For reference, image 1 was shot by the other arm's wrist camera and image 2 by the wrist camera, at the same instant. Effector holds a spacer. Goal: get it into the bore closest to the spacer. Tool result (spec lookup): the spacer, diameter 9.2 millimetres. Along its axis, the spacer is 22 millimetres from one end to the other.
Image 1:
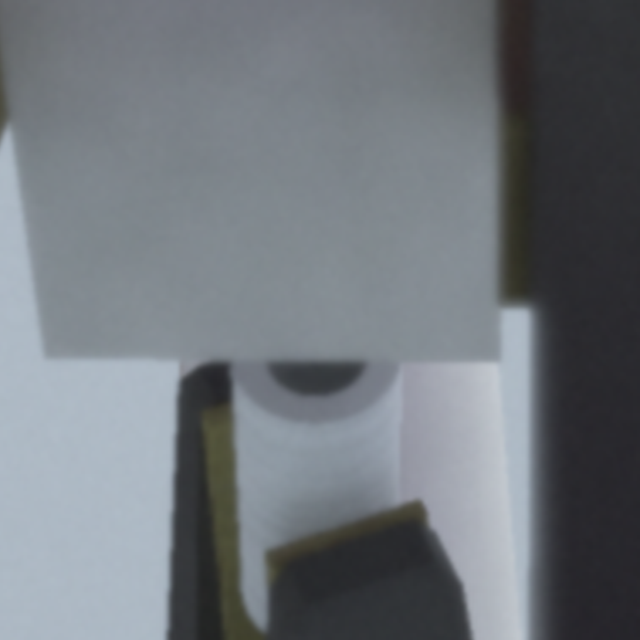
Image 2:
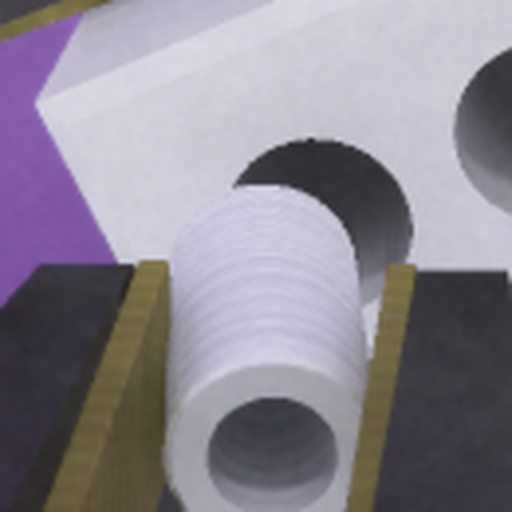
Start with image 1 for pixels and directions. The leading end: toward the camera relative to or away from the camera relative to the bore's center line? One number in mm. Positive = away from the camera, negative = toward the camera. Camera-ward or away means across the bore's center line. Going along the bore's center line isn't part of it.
-1.9

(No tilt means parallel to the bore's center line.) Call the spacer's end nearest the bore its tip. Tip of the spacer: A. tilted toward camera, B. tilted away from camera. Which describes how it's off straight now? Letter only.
A

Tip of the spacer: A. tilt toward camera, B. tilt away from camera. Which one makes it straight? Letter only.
B
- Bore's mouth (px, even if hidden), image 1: (291, 233)
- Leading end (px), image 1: (317, 354)
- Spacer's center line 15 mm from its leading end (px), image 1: (319, 519)
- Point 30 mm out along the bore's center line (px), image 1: (318, 607)
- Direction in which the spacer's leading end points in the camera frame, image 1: [0.05, -0.78, -0.62]
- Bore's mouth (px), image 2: (318, 228)
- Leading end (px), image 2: (262, 272)
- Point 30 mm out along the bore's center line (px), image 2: (258, 478)
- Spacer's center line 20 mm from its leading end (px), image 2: (271, 441)
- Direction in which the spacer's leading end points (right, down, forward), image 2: [-0.12, -0.38, 0.92]
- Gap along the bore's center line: 7.2 mm
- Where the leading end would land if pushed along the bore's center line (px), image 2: (277, 221)
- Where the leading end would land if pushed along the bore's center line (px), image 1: (310, 256)
